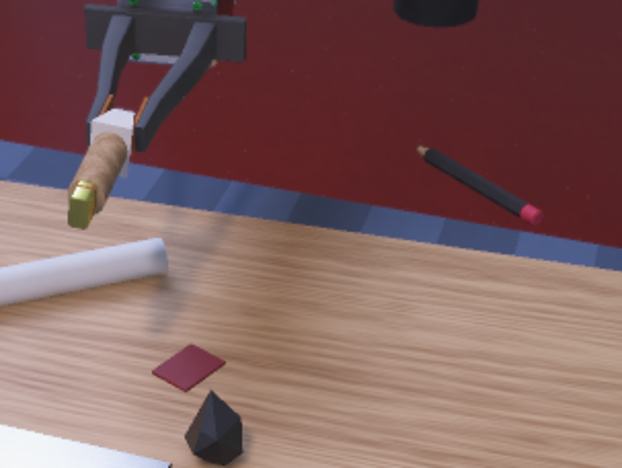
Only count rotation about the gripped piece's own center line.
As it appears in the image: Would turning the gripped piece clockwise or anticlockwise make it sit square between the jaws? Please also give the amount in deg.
7° anticlockwise

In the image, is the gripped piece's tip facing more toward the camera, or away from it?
toward
